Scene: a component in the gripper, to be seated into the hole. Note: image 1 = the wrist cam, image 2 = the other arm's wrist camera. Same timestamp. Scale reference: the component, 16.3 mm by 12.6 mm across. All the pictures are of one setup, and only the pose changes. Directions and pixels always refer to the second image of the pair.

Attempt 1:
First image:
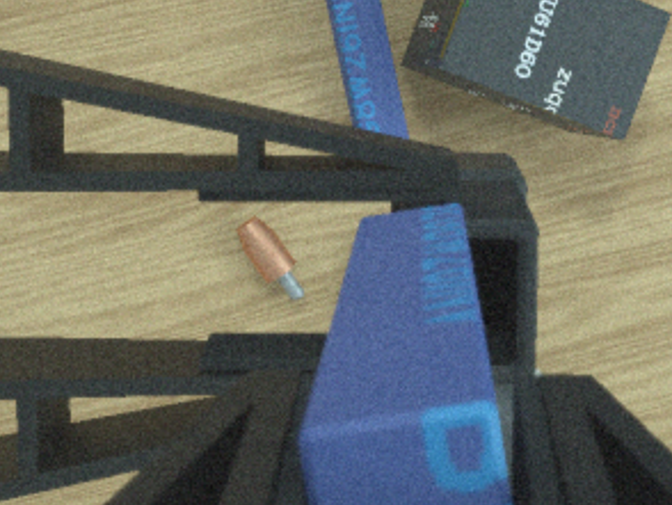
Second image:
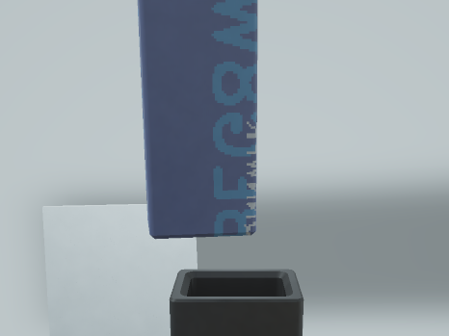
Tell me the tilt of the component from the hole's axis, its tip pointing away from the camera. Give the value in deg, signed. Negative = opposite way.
0
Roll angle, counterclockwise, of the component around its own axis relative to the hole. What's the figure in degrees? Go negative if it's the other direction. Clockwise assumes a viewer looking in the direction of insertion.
9
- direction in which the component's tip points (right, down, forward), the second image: [0.00, 0.95, 0.31]

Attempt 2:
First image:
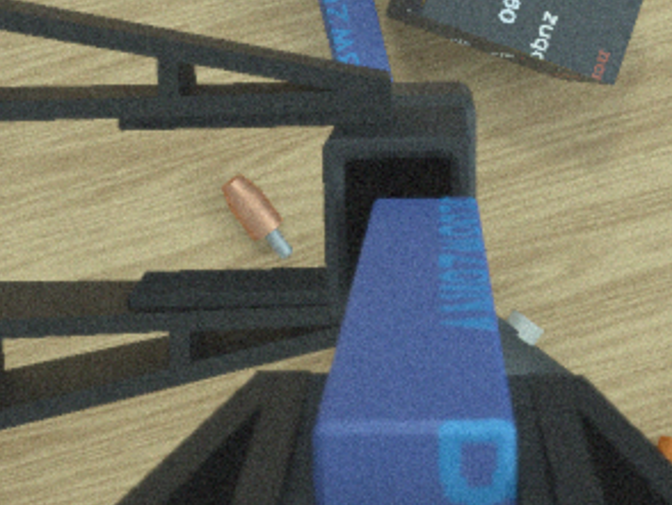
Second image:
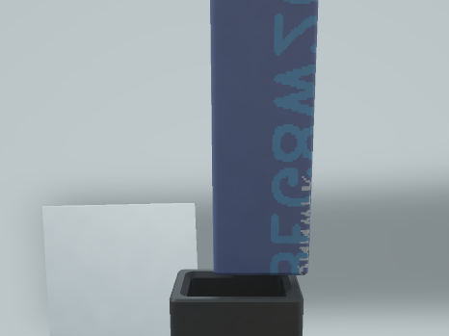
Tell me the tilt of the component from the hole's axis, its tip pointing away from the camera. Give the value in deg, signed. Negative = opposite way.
0
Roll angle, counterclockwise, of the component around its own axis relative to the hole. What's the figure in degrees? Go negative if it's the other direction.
0
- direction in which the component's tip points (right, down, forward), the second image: [0.00, 0.95, 0.31]

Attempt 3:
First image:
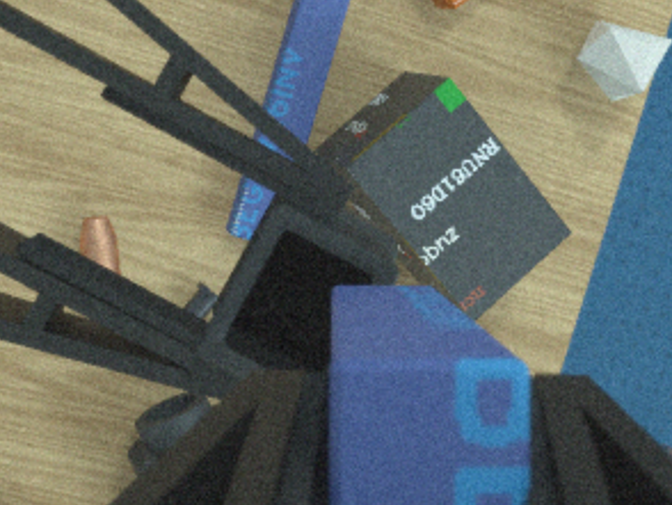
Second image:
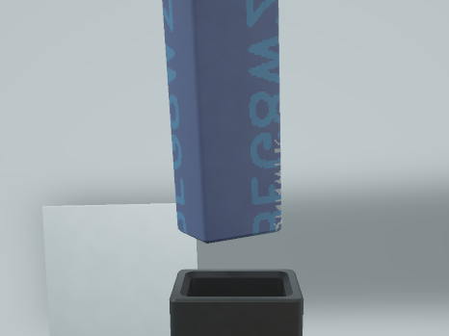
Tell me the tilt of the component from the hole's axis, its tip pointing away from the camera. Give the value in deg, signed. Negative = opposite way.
1
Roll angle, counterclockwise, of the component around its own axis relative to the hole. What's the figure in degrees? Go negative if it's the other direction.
29
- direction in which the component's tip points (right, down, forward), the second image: [0.04, 0.95, 0.32]

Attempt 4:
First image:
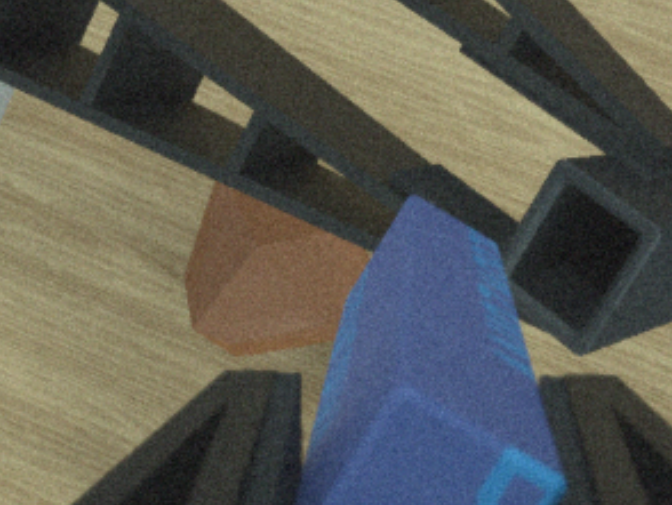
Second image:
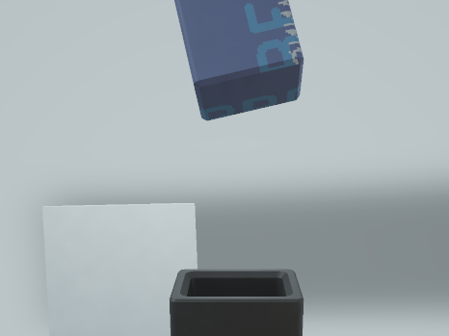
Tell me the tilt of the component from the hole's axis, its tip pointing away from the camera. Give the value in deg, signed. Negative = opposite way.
-28
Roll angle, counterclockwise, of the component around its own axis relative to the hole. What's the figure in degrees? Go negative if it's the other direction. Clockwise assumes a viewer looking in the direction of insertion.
0
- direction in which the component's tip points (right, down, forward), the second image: [0.22, 0.96, -0.17]

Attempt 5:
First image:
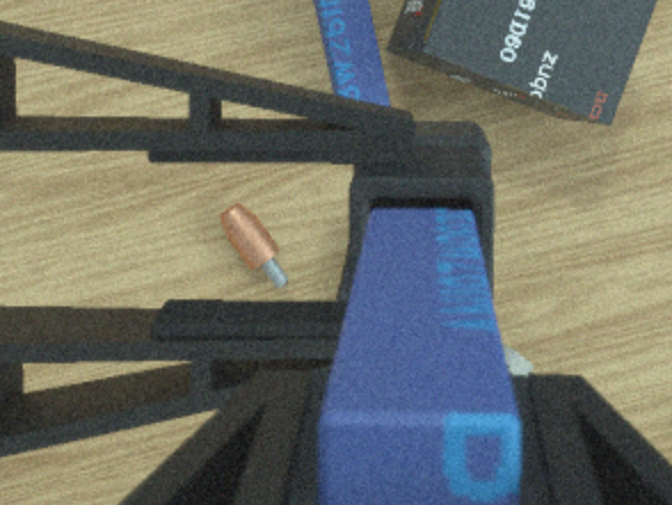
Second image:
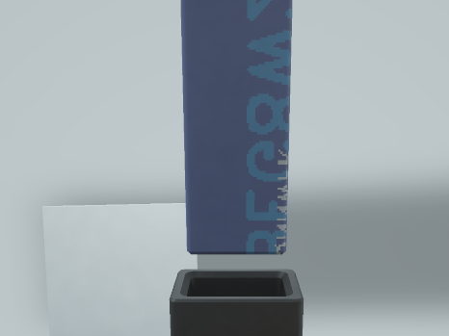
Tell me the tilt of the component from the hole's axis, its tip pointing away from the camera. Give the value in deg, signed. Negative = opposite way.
0
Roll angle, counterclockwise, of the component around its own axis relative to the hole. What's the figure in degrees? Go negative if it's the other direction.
0
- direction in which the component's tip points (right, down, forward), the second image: [0.00, 0.95, 0.31]
